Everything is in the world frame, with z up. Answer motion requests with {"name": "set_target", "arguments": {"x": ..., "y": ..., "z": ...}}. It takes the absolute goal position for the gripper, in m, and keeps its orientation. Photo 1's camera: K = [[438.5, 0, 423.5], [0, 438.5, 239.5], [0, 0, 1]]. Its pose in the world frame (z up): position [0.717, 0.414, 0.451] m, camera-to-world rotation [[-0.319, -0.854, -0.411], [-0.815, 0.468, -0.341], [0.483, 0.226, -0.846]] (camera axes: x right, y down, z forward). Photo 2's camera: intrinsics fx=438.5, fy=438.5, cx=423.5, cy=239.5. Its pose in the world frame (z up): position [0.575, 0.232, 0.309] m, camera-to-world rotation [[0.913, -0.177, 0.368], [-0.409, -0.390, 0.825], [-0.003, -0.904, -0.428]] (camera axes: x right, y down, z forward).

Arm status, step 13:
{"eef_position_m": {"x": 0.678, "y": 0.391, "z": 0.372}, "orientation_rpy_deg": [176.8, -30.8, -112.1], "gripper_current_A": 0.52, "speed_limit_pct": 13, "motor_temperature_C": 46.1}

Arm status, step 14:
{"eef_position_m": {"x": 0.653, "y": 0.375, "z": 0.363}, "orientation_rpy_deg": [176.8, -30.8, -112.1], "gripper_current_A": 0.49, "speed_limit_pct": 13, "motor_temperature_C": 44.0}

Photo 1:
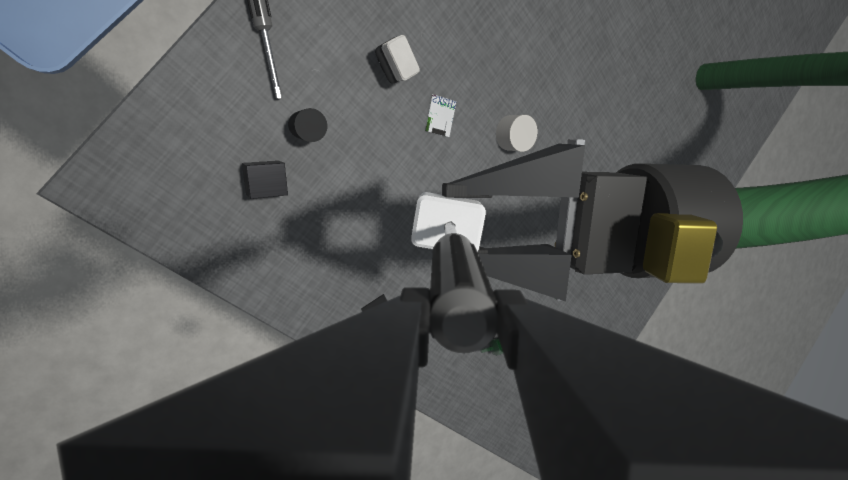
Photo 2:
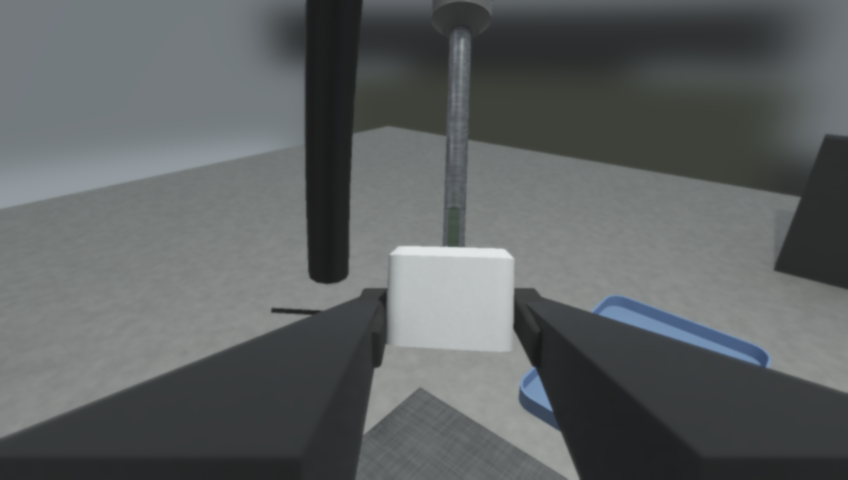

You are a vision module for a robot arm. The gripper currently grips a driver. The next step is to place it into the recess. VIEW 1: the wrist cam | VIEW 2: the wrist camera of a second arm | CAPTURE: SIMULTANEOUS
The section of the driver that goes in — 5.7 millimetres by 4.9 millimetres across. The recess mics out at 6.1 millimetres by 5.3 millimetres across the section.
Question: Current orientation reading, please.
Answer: [176.8, -30.8, -112.1]
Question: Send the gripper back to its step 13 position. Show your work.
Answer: Now at {"x": 0.653, "y": 0.375, "z": 0.363}
Move by {"x": 0.025, "y": 0.016, "z": 0.009}
x: 0.653 + 0.025 = 0.678
y: 0.375 + 0.016 = 0.391
z: 0.363 + 0.009 = 0.372
=> {"name": "set_target", "arguments": {"x": 0.678, "y": 0.391, "z": 0.372}}
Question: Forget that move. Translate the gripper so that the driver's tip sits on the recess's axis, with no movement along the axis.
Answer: {"name": "set_target", "arguments": {"x": 0.653, "y": 0.375, "z": 0.363}}
